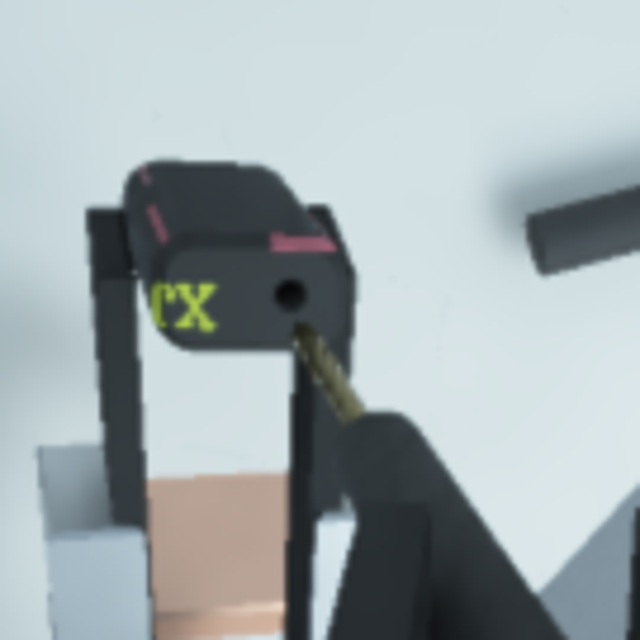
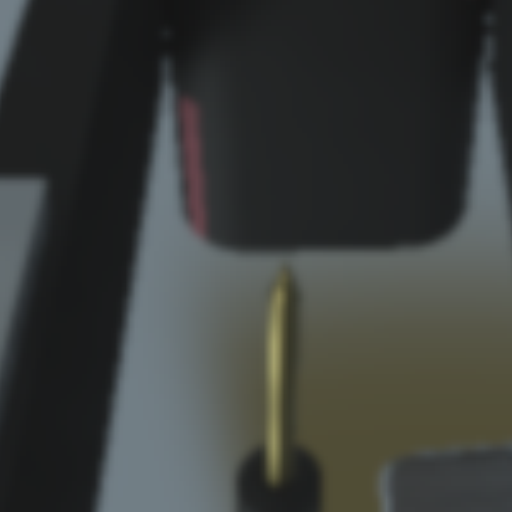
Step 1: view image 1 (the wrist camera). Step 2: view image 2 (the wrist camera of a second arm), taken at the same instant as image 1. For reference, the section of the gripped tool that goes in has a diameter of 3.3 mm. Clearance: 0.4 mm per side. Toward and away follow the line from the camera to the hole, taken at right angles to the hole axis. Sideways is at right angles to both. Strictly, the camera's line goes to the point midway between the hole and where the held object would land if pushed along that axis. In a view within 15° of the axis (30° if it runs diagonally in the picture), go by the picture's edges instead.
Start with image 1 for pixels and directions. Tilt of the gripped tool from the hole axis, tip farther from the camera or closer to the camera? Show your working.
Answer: If it were straight, the gripped tool would be seen about 20° from end-on
It's seen about 22° from end-on
Its tail end leans 22 - 20 = 2° farther from the camera, so its tip points closer to the camera
Final answer: Closer

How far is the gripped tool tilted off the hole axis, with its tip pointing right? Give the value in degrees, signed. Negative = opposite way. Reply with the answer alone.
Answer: -1
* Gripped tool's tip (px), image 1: (296, 322)
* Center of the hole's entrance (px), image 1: (290, 294)
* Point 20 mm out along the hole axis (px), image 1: (319, 342)
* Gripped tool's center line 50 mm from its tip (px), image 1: (400, 488)
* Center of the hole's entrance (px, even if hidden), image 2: (270, 187)
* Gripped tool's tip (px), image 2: (285, 263)
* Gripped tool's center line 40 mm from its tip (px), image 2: (279, 472)
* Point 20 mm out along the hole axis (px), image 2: (273, 309)
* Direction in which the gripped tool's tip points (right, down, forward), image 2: [0.03, -0.73, -0.69]
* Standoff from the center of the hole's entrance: 11.9 mm
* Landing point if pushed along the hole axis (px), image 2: (284, 188)
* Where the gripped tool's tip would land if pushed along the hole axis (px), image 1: (280, 295)

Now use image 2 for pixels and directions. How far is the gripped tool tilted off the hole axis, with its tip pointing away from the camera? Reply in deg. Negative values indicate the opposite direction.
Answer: 1
